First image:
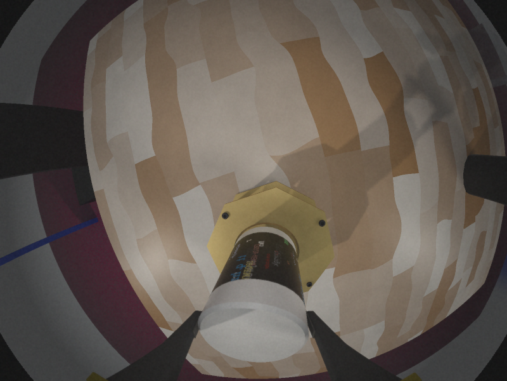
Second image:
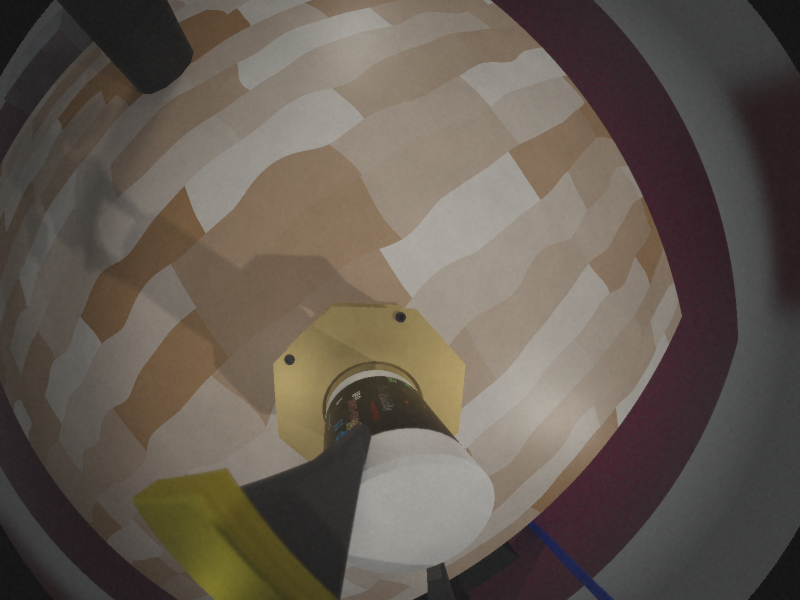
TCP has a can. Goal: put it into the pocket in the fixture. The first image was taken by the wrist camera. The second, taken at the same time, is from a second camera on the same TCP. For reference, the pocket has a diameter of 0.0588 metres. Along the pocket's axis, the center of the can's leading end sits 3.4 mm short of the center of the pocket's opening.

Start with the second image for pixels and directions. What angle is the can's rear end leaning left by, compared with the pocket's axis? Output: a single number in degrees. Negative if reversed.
0
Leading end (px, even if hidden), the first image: (264, 254)
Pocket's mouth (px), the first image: (266, 253)
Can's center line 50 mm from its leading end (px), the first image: (259, 289)
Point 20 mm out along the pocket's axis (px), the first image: (264, 264)
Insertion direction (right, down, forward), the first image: [0.12, -0.17, 0.98]
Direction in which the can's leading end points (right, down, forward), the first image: [0.12, -0.17, 0.98]
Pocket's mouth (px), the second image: (374, 410)
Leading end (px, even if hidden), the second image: (374, 414)
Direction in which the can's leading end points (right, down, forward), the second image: [-0.21, -0.03, 0.98]
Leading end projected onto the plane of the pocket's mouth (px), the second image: (373, 412)
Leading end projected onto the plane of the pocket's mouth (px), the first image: (265, 252)

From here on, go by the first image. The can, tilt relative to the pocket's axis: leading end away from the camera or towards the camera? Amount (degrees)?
0 degrees

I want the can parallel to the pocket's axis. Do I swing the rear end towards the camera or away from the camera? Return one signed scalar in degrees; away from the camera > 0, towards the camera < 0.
0
